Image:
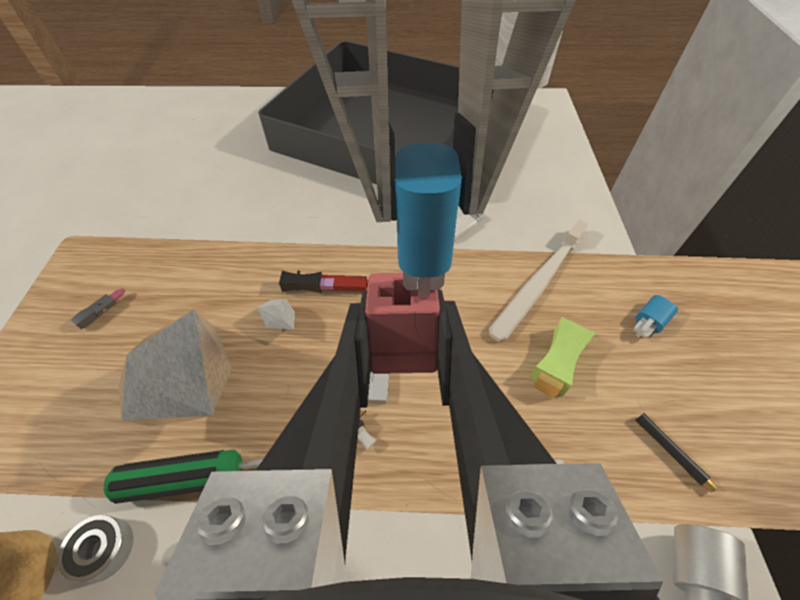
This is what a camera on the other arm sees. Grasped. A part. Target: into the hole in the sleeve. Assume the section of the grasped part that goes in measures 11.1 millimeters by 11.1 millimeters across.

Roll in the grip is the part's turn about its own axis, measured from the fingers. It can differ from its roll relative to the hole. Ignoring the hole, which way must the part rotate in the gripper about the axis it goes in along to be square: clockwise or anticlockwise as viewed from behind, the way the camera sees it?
anticlockwise

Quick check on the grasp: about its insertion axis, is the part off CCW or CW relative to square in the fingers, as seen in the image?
CW

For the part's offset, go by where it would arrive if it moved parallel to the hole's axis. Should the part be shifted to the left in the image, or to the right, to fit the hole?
It should be shifted to the left.

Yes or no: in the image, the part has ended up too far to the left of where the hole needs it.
No

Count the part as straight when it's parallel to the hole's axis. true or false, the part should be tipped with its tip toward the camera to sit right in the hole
true

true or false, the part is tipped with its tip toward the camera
false
